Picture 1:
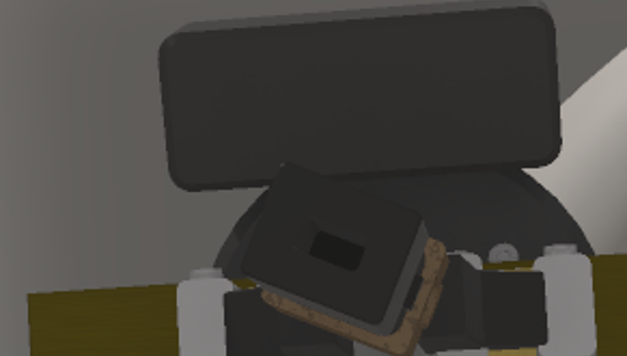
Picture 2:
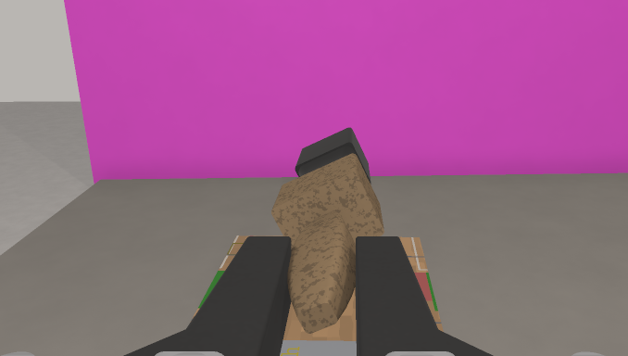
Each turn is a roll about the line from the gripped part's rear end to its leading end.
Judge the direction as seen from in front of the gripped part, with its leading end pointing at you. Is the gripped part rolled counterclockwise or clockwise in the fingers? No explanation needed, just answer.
Clockwise
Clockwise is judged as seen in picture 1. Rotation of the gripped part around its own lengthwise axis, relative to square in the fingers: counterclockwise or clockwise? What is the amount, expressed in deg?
Clockwise, 25 deg
